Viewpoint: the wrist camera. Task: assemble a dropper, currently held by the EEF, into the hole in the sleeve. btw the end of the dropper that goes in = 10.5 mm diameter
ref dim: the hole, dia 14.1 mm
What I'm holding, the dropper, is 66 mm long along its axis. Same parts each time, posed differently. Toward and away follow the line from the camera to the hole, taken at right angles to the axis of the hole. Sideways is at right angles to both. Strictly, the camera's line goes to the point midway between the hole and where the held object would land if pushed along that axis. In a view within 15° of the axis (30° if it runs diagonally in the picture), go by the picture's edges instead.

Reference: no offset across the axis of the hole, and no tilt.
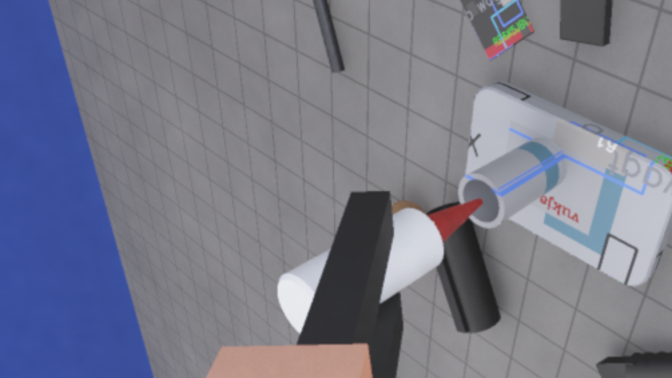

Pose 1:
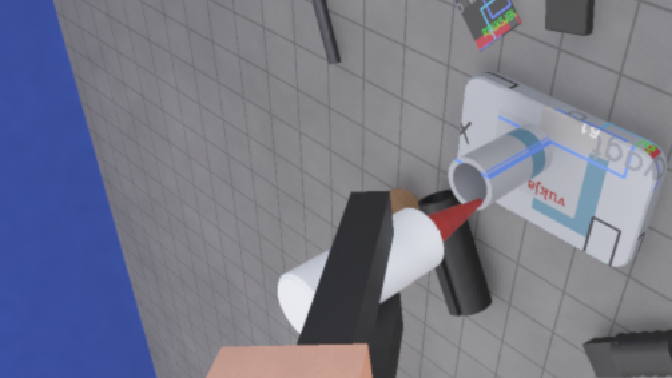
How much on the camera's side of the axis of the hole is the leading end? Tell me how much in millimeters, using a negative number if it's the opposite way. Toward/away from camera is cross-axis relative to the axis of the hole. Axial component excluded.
+7.4

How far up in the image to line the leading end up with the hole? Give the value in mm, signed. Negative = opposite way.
+6.3

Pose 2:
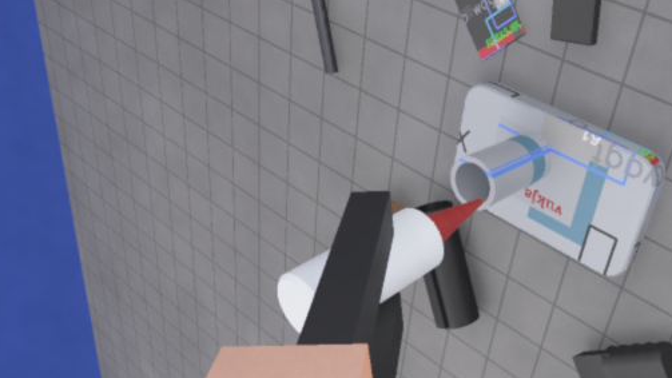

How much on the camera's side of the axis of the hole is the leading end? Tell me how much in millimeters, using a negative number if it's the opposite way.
+7.4

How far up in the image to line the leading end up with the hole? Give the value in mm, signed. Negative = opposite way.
+6.0

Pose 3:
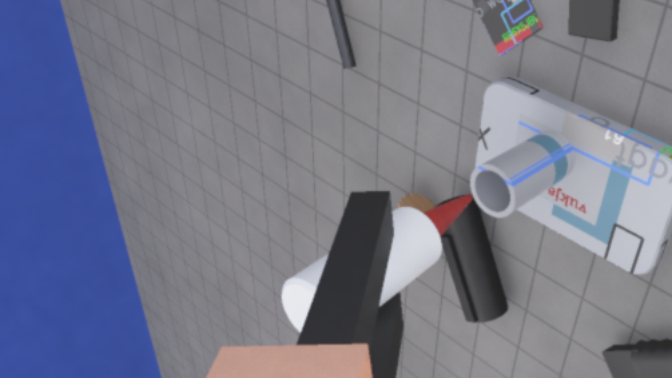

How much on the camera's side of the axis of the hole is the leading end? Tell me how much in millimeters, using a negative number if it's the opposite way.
-1.1

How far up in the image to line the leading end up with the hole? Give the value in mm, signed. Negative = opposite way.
-2.0

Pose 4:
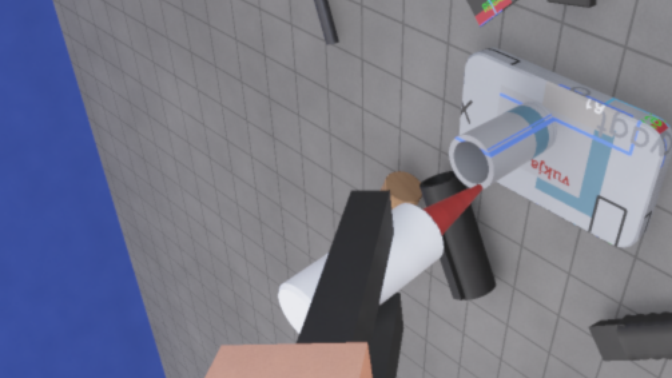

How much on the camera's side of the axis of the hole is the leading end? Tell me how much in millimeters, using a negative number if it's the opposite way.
+4.4

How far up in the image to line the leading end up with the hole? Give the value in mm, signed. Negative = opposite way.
+7.7

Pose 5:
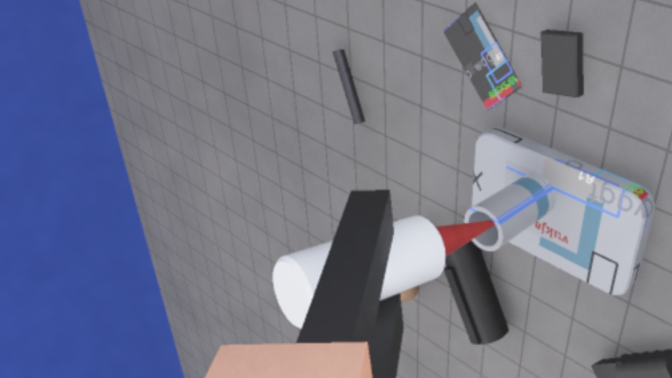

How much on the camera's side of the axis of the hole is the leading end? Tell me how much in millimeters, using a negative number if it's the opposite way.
+32.8

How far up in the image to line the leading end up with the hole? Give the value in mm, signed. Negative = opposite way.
0.0

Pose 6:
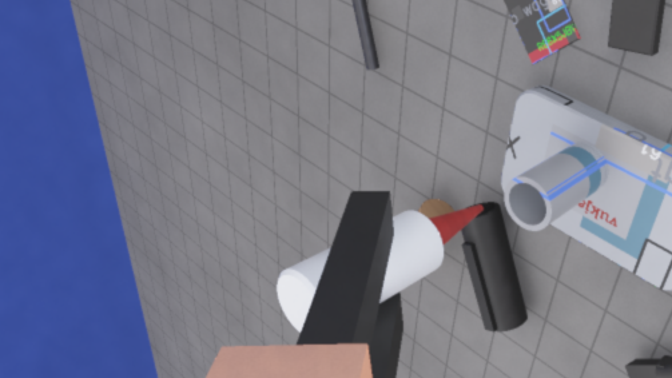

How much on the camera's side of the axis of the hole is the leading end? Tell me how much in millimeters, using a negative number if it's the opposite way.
-7.1

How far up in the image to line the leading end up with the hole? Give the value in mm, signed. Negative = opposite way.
-6.6

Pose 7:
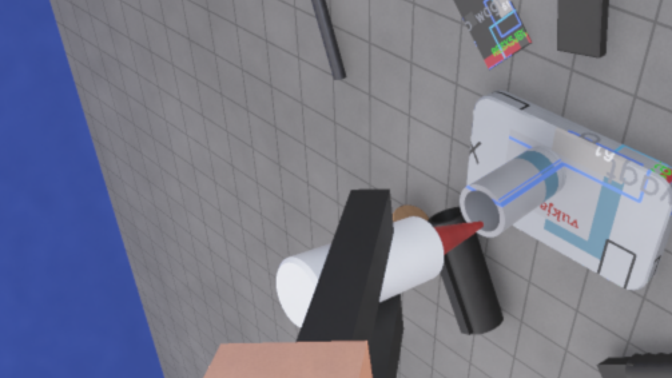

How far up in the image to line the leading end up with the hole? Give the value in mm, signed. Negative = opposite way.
+3.3
